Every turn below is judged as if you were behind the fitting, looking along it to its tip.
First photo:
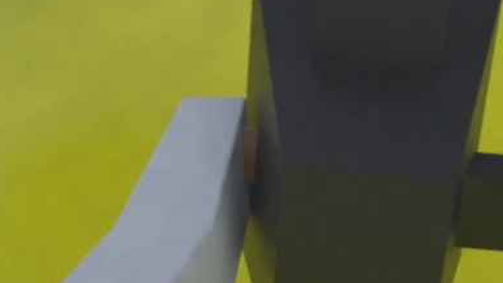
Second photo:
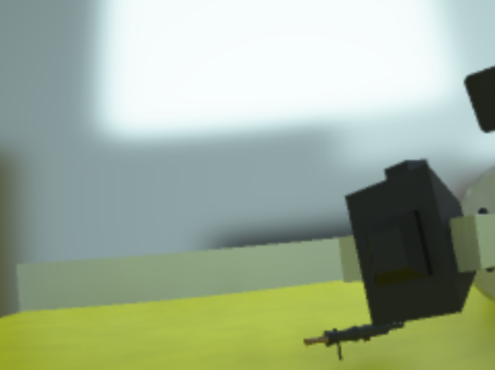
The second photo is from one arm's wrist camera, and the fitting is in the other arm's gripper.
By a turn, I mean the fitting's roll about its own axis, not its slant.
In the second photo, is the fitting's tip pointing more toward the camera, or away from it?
Toward

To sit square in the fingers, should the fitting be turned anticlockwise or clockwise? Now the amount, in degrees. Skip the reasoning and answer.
6 degrees anticlockwise
